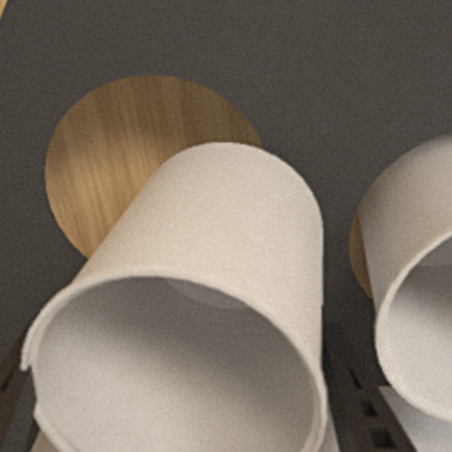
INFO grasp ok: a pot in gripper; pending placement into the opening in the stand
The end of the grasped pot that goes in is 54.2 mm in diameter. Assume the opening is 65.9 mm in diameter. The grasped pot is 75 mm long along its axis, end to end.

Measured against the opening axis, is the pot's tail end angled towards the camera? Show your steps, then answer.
Leading end at (227, 232)
50 mm back along its center line: (193, 333)
If it were straight, that would be at (220, 333)
The difference has a component of 5.6 px away from the camera
At about 3.52 px/mm, that's 5.6 / 3.52 = 1.6 mm
Its tail end leans asin(1.6 / 50) = 2° that way, so its leading end points towards the camera
Final answer: No
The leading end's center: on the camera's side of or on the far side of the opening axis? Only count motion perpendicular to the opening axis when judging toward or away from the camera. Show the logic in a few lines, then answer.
Leading end at (227, 232), opening at (157, 191)
Gap along the axis ≈ 3.6 mm
Pushed straight in, it lands at (228, 226)
Its miss has a component of 22.8 px away from the camera
Scale that way ≈ 3.12 px/mm
Offset = 22.8 / 3.12 = 7.3 mm
Final answer: Far side
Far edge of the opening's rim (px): (144, 286)
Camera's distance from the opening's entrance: 20.5 cm
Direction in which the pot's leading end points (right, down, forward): [0.20, -0.54, 0.82]
